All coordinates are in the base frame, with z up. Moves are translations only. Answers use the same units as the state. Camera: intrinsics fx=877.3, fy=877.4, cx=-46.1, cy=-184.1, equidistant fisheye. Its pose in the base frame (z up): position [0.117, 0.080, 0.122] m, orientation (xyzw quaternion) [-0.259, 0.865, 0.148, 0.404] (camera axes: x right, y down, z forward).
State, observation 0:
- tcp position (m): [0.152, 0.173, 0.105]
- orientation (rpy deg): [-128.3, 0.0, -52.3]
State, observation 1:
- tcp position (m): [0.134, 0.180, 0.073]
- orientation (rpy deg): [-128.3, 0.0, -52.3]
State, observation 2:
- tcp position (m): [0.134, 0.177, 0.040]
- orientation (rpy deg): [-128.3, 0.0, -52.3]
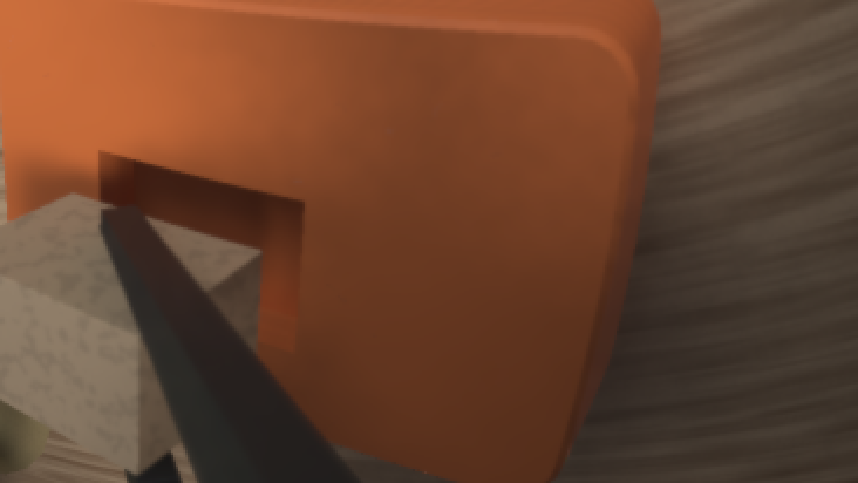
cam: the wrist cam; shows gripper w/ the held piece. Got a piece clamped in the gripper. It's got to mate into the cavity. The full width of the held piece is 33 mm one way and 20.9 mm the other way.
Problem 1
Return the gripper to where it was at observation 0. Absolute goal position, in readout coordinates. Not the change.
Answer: [0.152, 0.173, 0.105]
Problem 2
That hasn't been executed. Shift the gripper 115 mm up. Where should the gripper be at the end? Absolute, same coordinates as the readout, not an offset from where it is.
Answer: [0.134, 0.177, 0.155]
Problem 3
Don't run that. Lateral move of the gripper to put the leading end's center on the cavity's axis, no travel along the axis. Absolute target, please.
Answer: [0.136, 0.177, 0.040]
